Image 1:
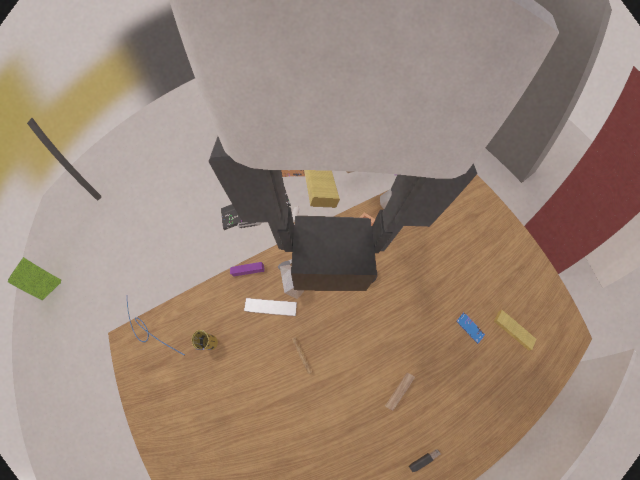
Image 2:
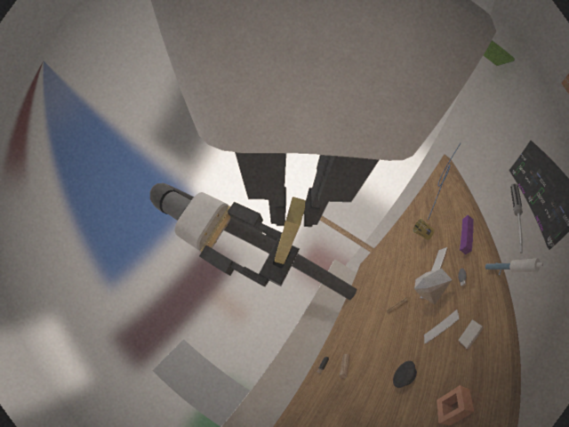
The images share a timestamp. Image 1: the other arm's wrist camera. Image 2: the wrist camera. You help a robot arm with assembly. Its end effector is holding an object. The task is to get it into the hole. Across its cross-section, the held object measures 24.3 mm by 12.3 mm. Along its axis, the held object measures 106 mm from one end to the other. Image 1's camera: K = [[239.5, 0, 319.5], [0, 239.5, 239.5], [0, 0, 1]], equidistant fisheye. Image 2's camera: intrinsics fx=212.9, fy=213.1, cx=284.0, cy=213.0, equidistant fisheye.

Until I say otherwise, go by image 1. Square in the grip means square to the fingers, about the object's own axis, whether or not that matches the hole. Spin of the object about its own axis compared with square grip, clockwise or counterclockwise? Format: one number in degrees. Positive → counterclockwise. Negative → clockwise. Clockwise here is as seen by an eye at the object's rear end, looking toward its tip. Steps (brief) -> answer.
Across its tip, its midline runs from (311,201) to (338,203)
Square in the fingers, that would run from (312,199) to (337,205)
So it's rolled about 13° clockwise
Answer: -13
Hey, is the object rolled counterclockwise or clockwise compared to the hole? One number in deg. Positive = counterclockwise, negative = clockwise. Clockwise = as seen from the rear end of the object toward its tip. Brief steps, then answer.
Across its tip, its midline runs from (311,201) to (338,203)
Matched to the hole, that would run from (311,203) to (338,201)
So it's rolled about 13° counterclockwise
Answer: 13
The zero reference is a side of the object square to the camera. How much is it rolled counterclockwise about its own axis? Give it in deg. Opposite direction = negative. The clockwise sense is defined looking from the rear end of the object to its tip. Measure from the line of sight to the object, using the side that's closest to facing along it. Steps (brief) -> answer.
Across its tip, its midline runs from (311,201) to (338,203)
Square to the camera, that would run from (311,205) to (338,199)
So it's rolled about 24° counterclockwise
Answer: 24
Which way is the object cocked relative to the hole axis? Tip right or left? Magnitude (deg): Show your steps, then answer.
Tip at (325,202)
30 mm back along its center line: (319,178)
If it were straight, that would be at (324,178)
The difference has a component of 5.2 px left
At about 1.07 px/mm, that's 5.2 / 1.07 = 4.9 mm
Its rear end leans asin(4.9 / 30) = 9° that way, so its tip points right
Answer: 9 deg right
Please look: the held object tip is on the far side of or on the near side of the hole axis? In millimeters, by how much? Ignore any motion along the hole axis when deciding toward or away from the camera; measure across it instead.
0.4 mm to the near side
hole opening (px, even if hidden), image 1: (325,227)
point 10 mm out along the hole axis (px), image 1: (325,217)
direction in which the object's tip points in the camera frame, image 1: [0.15, 0.84, -0.52]
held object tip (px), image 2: (281,253)
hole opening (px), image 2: (281,257)
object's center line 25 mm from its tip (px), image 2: (283,246)
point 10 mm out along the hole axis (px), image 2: (281,256)
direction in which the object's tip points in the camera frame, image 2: [-0.12, 0.49, 0.86]
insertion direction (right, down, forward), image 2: [-0.02, 0.38, 0.92]
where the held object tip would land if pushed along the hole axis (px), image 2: (281,257)
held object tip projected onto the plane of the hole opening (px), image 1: (325,227)
